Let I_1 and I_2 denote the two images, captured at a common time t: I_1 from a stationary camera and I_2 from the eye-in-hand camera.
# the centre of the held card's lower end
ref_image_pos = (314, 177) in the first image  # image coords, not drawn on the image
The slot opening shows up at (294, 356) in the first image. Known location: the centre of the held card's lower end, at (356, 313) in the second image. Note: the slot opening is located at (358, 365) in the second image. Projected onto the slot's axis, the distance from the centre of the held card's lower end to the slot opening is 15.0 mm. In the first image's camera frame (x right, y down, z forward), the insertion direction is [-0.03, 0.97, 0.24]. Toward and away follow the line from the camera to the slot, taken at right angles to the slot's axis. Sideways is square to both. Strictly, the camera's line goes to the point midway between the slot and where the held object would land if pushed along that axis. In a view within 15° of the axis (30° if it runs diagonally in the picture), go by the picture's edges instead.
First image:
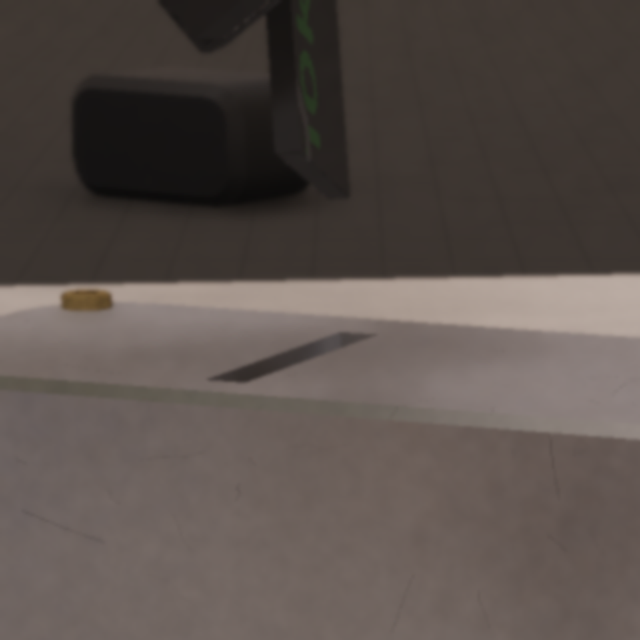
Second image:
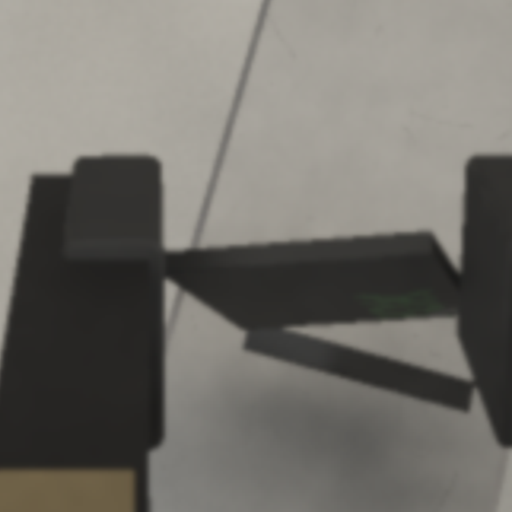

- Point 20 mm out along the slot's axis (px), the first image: (288, 119)
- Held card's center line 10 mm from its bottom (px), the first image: (306, 60)
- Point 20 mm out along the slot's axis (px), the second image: (379, 317)
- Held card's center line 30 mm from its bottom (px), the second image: (297, 256)
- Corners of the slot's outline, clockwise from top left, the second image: (249, 318), (476, 381), (469, 413), (241, 349)
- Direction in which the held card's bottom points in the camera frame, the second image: [0.26, 0.28, 0.92]
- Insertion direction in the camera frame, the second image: [-0.01, 0.38, 0.92]
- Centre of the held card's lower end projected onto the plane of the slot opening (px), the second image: (342, 349)
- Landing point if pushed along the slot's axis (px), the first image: (318, 353)
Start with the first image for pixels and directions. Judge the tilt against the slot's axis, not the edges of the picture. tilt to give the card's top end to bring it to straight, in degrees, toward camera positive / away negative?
+17°
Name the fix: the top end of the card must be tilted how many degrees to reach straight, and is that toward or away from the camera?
17 degrees toward the camera
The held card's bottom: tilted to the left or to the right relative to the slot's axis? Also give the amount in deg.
Right, 2 deg
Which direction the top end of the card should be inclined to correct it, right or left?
It should be inclined to the right.
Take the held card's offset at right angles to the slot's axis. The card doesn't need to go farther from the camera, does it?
No, it doesn't.
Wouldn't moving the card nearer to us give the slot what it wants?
Yes
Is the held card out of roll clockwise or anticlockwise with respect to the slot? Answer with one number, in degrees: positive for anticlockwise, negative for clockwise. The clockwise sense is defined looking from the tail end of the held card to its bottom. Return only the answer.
16
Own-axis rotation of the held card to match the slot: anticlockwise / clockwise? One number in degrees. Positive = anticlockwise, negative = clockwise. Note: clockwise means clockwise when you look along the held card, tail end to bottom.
-16
